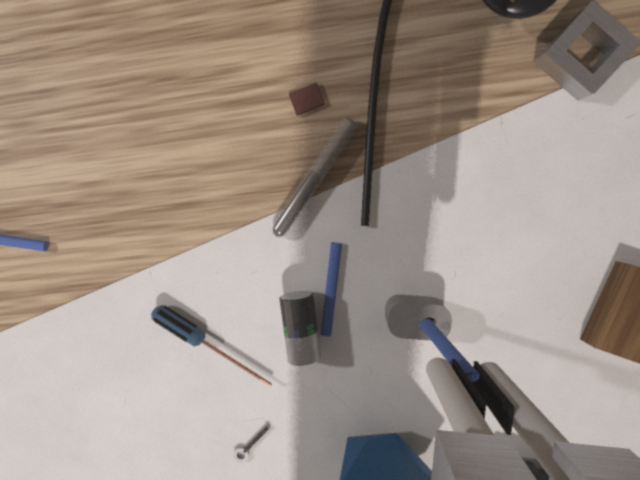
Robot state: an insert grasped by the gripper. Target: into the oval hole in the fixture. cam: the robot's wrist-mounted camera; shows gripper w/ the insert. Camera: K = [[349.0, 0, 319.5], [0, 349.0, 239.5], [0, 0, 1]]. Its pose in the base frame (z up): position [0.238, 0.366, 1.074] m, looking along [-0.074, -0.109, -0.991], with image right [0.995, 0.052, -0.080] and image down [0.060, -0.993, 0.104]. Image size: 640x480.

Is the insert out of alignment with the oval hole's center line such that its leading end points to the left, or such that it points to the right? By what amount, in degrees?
left, 3.8°
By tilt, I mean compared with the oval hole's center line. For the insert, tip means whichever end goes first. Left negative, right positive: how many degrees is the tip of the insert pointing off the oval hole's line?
-3.8°
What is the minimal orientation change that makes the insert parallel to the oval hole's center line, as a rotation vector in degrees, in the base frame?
[0, -4, 0]
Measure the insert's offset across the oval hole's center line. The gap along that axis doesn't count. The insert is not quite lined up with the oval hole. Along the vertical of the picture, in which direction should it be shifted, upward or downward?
Downward
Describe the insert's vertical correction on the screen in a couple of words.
Move it down
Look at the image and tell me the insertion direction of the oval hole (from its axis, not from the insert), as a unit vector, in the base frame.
[0.00, 0.00, -1.00]
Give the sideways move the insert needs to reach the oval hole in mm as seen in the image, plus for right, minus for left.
+6 mm
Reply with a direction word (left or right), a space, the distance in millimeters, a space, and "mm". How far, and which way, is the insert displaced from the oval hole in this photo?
left 6 mm
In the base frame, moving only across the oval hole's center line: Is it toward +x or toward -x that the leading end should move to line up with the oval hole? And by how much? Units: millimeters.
+x, 6 mm
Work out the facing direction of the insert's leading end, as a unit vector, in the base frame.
[-0.07, 0.00, -1.00]
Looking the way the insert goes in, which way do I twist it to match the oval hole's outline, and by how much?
Clockwise, 18.2°
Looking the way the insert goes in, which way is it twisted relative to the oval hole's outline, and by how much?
Counterclockwise, 18.2°
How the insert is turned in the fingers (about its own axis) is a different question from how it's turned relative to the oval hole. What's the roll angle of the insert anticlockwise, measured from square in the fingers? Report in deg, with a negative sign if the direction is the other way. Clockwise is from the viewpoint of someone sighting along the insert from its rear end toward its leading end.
18.2
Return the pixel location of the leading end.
(425, 323)
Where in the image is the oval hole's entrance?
(430, 321)
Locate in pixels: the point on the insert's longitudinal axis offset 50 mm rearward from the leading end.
(452, 355)
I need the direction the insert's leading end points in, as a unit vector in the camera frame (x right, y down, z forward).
[0.01, -0.11, 0.99]
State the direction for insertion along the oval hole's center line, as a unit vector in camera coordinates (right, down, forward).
[0.08, -0.10, 0.99]
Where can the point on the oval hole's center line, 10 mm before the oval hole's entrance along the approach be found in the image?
(433, 326)
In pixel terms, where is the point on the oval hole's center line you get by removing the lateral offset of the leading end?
(434, 327)
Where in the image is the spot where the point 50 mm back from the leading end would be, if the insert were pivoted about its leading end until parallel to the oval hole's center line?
(445, 354)
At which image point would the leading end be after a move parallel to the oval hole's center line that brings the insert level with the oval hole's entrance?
(421, 317)
